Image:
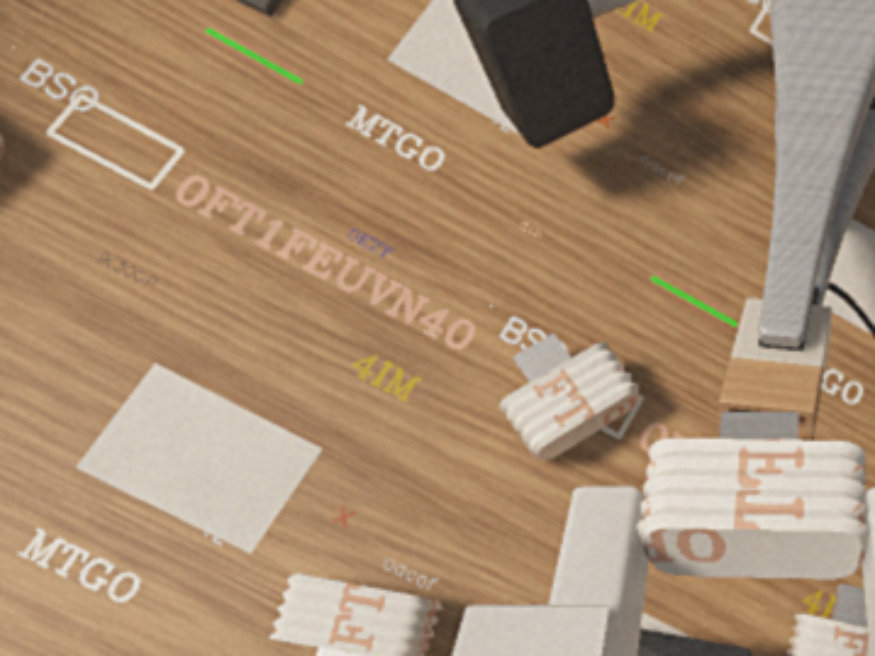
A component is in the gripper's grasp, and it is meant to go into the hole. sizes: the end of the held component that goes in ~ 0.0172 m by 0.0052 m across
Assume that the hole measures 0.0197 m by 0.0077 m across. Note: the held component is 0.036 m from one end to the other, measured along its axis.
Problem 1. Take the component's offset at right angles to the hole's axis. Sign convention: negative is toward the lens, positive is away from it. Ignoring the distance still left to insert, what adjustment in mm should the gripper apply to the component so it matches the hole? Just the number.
13.8
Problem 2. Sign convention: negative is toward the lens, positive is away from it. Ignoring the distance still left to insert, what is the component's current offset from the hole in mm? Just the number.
-13.8
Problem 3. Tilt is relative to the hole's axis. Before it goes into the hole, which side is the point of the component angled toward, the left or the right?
It's angled toward the left.
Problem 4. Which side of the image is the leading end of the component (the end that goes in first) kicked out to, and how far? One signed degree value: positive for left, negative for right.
7.2°
